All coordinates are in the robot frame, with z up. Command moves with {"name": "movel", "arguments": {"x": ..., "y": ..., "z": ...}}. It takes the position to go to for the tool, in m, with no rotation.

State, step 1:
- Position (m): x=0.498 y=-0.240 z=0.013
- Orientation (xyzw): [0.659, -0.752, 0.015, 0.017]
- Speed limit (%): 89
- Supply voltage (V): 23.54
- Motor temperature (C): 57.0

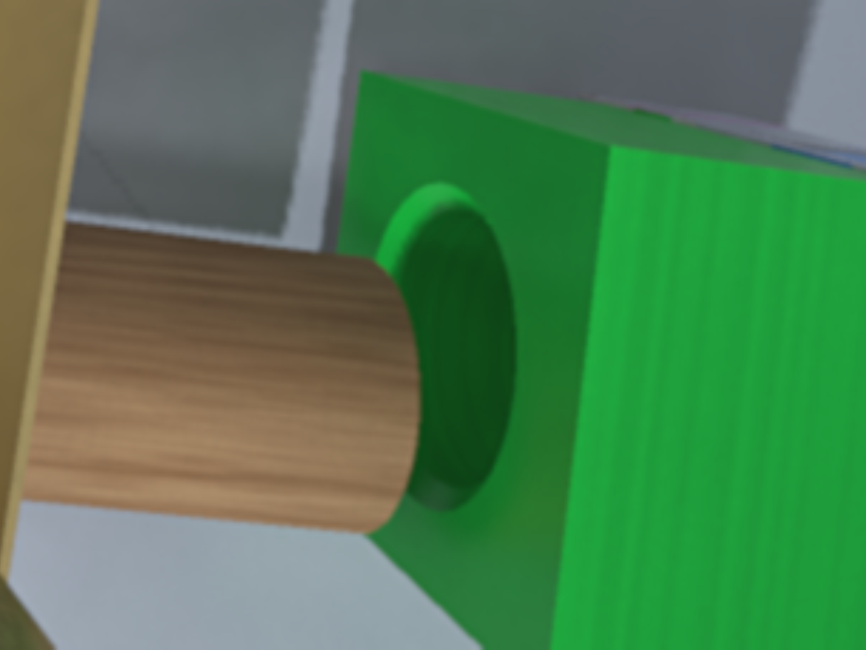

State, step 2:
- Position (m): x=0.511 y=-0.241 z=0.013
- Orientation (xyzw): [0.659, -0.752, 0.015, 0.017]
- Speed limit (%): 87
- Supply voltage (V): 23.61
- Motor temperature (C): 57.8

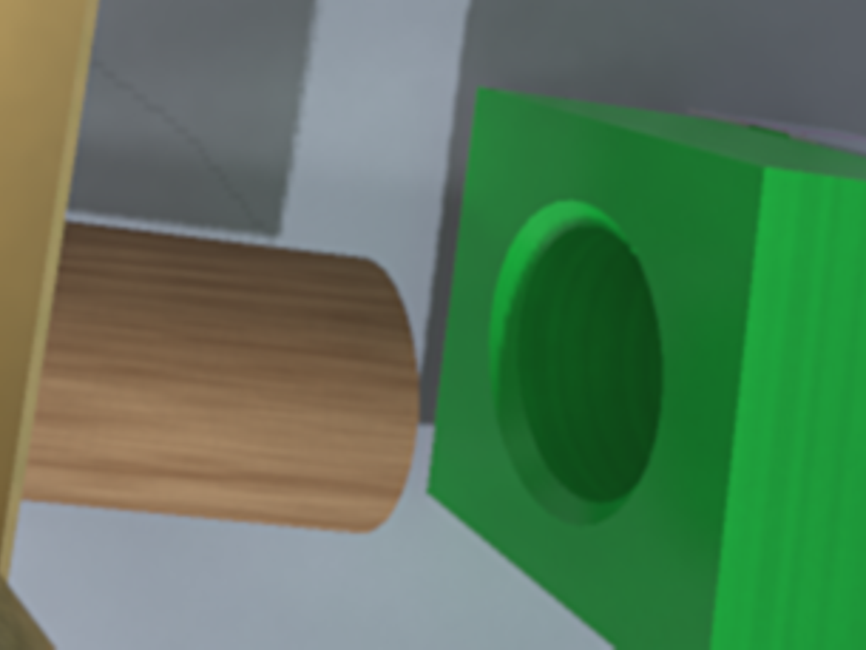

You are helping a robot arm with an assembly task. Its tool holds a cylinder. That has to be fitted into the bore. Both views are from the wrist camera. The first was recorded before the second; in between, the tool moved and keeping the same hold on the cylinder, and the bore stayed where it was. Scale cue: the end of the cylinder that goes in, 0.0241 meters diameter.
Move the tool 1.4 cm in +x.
{"name": "movel", "arguments": {"x": 0.525, "y": -0.241, "z": 0.013}}
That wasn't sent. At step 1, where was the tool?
x=0.498 y=-0.240 z=0.013
